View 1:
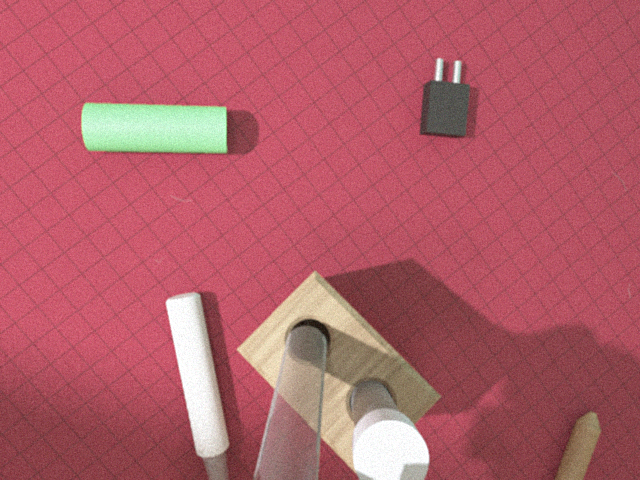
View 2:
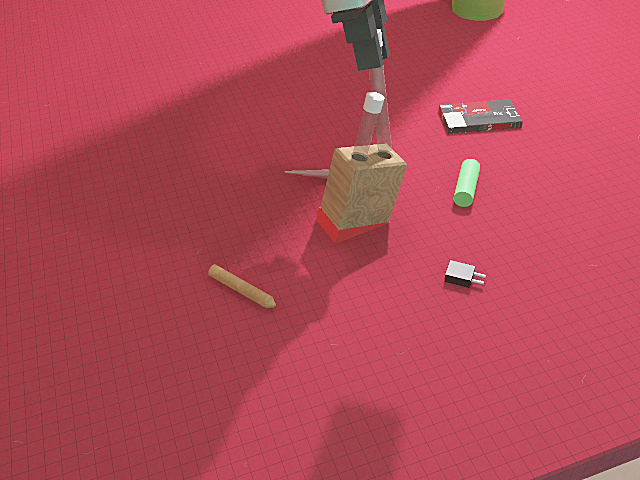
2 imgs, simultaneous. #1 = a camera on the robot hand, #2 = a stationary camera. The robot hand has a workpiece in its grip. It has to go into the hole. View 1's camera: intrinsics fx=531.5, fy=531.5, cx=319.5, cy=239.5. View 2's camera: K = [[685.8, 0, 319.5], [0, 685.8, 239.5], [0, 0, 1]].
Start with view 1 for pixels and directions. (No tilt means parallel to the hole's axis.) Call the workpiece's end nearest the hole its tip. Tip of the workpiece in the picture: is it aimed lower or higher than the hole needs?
higher
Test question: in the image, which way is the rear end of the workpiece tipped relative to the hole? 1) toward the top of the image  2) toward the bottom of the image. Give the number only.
2
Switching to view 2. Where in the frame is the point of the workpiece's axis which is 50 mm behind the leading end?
(378, 93)
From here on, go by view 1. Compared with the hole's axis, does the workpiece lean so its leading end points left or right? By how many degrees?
Right, 1°
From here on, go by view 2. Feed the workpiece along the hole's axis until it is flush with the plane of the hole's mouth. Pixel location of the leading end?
(384, 153)
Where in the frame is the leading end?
(385, 150)
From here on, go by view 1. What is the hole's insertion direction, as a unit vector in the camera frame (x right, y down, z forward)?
[0.03, 0.11, 0.99]
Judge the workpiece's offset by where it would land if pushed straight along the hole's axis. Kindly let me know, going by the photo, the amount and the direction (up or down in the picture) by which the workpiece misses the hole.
Down, 0.7 mm
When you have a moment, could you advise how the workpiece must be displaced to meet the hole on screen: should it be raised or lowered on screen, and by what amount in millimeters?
Raised, 0.7 mm
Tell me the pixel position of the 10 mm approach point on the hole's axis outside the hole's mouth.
(307, 342)
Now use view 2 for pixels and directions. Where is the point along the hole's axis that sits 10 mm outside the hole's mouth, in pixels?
(387, 143)
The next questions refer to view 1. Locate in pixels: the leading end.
(306, 343)
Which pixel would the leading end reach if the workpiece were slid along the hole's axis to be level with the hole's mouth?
(307, 342)
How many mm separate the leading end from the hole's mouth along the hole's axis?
3.3 mm
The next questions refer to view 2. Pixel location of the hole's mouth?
(384, 154)
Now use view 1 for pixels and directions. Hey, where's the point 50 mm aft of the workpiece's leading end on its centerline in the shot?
(290, 451)
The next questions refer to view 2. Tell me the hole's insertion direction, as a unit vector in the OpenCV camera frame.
[-0.20, 0.79, 0.58]
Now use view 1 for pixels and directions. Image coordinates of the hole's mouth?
(309, 340)
